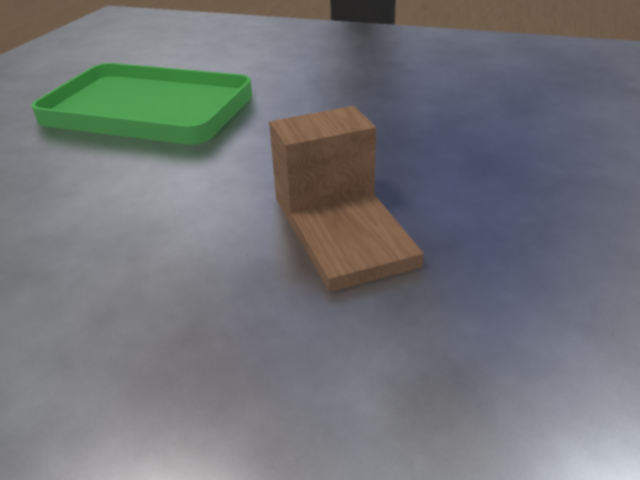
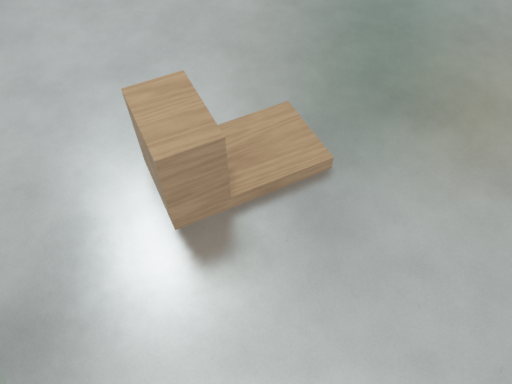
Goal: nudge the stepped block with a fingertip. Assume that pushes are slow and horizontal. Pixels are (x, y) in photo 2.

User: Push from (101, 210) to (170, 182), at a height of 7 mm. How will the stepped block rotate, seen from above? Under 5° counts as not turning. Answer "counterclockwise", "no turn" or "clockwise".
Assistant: no turn
